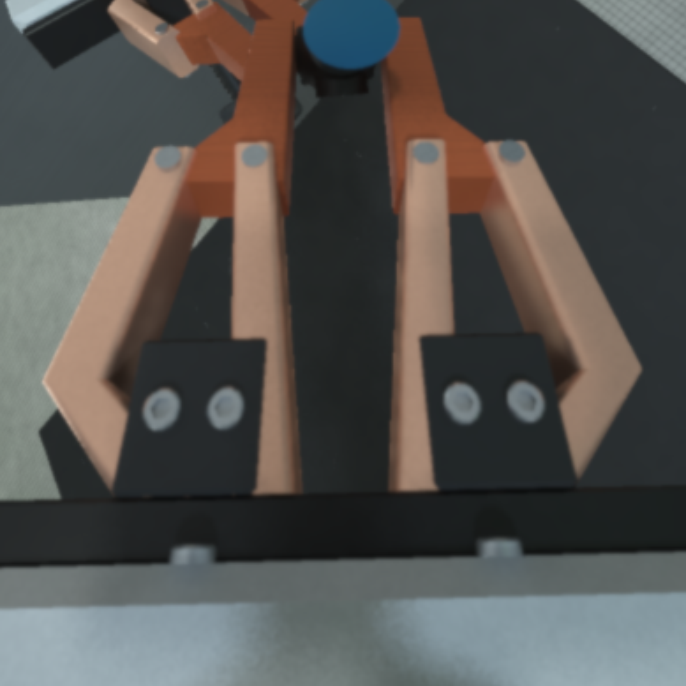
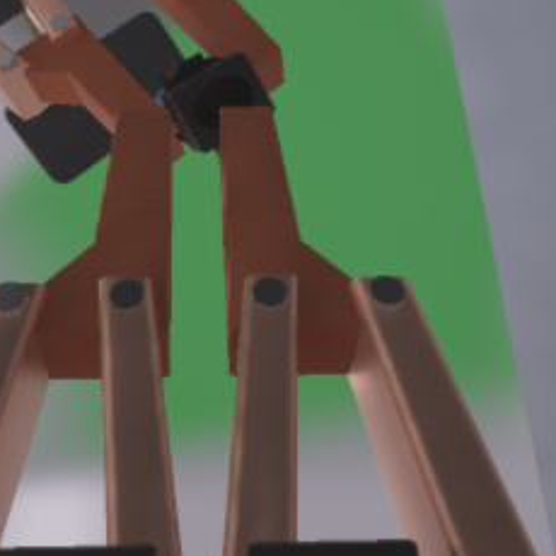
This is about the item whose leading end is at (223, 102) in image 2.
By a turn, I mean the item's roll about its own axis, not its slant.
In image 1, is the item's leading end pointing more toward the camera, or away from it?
Away
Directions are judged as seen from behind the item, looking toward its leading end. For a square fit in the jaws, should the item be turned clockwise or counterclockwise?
Clockwise
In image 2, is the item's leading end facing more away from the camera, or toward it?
Toward
